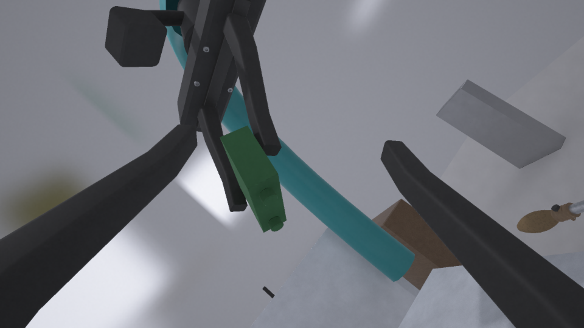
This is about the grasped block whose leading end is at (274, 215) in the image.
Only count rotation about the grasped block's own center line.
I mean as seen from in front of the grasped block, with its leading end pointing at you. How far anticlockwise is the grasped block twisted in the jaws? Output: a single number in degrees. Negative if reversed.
+30
